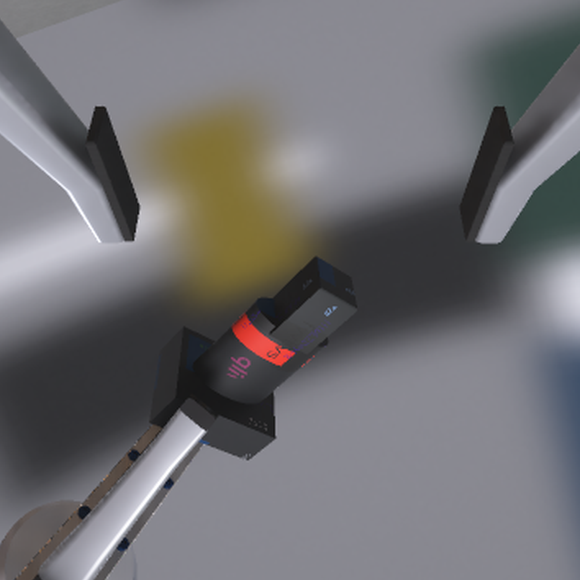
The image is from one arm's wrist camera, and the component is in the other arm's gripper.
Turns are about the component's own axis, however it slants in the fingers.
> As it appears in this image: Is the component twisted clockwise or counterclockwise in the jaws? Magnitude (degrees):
counterclockwise, 28°
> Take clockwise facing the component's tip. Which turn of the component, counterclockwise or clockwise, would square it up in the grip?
clockwise
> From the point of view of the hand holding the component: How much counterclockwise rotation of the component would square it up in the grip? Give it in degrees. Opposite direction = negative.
28
